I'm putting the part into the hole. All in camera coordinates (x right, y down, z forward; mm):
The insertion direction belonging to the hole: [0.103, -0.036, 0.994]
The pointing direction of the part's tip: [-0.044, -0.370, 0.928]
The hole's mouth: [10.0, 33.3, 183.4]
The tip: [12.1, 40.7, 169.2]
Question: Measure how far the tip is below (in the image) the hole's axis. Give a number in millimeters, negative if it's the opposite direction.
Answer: 7

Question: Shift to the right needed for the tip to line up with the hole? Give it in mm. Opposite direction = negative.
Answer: -4

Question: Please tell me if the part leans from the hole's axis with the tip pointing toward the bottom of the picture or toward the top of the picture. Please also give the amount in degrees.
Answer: 20° up

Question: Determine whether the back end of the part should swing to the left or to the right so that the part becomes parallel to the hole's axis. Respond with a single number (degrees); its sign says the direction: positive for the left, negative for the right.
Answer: 8
